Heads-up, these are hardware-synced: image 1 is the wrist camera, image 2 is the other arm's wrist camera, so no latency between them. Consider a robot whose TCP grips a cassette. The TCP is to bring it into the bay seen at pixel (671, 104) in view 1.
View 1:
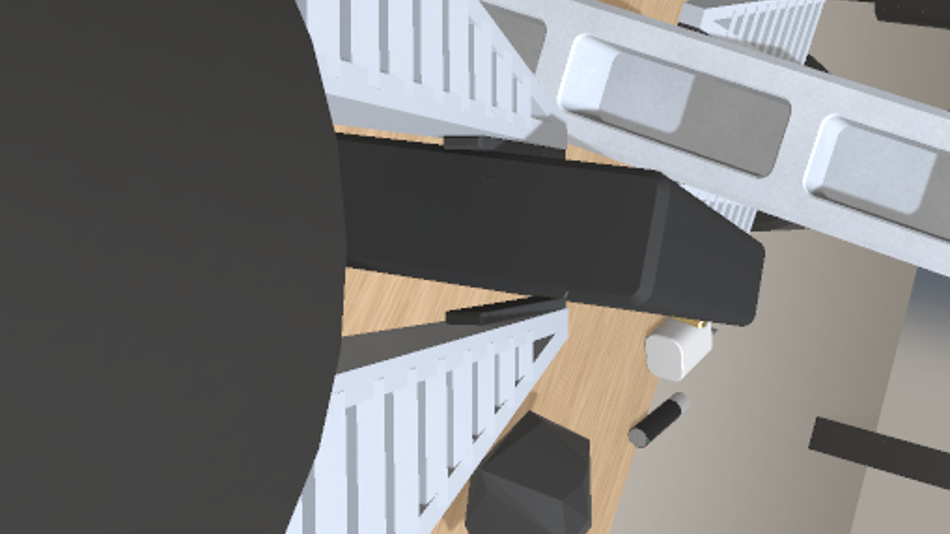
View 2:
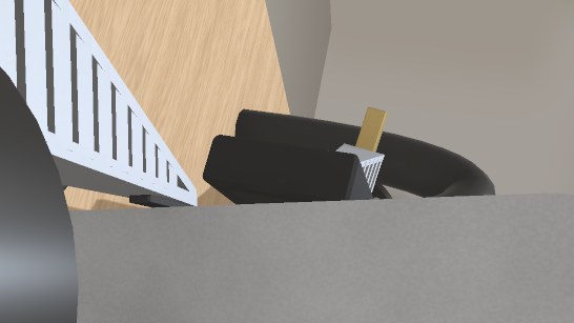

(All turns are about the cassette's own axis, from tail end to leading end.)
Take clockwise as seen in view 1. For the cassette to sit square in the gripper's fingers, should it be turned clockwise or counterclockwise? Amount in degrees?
Counterclockwise, 7°
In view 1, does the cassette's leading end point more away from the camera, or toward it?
Away
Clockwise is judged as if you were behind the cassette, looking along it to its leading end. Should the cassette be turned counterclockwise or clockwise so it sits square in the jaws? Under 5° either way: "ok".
Counterclockwise
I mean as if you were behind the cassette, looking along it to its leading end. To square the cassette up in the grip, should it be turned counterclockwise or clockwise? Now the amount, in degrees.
Counterclockwise, 7°
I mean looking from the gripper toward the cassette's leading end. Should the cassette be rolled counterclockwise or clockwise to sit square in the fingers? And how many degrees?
Counterclockwise, 7°
